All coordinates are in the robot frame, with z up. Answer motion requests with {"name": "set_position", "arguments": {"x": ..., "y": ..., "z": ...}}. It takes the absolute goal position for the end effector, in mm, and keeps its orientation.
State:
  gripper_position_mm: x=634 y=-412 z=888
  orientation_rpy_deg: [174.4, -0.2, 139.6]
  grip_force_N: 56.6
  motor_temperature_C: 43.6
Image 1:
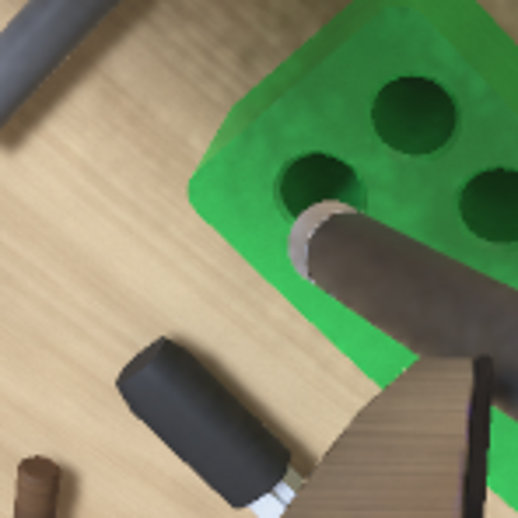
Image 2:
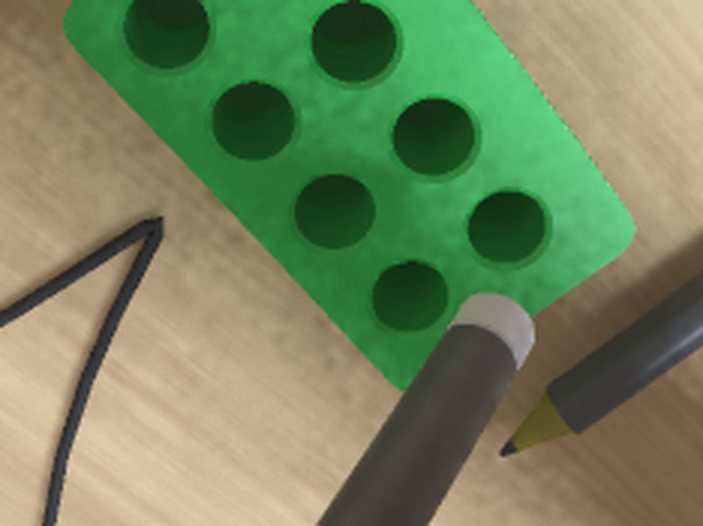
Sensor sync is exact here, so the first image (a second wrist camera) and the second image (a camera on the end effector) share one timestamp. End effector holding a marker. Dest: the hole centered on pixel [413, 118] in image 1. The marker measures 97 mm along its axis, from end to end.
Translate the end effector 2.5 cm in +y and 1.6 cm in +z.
{"name": "set_position", "arguments": {"x": 634, "y": -387, "z": 904}}
